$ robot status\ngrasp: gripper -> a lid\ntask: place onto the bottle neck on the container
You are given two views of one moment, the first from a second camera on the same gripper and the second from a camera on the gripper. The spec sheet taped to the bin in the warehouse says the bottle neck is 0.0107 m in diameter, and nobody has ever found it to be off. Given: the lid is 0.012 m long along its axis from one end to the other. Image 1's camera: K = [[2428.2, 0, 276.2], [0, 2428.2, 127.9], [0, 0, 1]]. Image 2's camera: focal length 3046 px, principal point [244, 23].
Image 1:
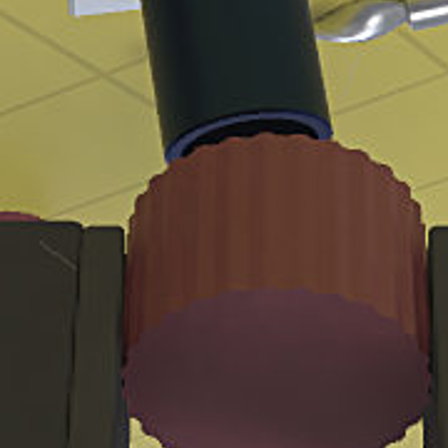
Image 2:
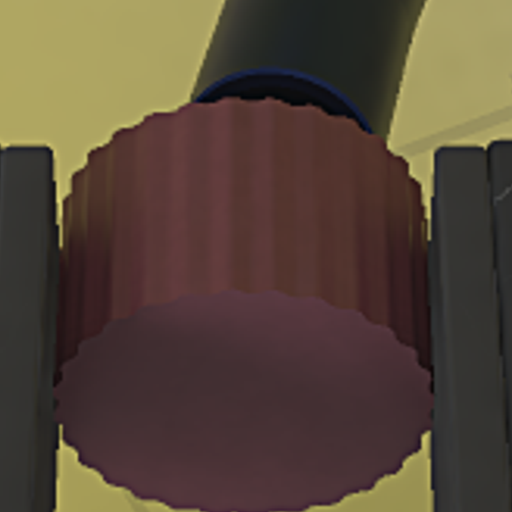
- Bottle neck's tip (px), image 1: [249, 148]
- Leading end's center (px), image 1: [276, 234]
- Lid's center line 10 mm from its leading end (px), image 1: [276, 364]
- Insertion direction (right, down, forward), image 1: [-0.16, -0.90, 0.40]
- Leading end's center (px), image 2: [244, 219]
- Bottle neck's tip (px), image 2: [276, 160]
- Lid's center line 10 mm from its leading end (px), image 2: [244, 380]
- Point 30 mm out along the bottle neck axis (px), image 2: [173, 506]
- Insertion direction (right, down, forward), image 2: [0.16, -0.46, 0.87]
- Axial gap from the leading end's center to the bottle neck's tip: 6 mm
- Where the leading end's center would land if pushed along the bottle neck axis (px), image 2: [262, 159]
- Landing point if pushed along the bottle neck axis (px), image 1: [261, 146]

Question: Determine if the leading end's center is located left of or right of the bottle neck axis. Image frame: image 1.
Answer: Right

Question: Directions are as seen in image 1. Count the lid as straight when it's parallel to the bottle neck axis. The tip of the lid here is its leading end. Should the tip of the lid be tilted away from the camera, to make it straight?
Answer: No

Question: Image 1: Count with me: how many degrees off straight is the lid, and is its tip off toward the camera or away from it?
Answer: 20 degrees, away from the camera.

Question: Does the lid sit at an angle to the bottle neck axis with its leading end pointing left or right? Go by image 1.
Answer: Right

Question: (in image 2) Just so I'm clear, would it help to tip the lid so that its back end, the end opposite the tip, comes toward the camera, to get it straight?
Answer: Yes

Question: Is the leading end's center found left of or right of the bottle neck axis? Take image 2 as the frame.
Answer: Left

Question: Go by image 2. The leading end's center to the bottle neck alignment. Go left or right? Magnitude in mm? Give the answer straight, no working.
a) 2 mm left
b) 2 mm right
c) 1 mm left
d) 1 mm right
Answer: d
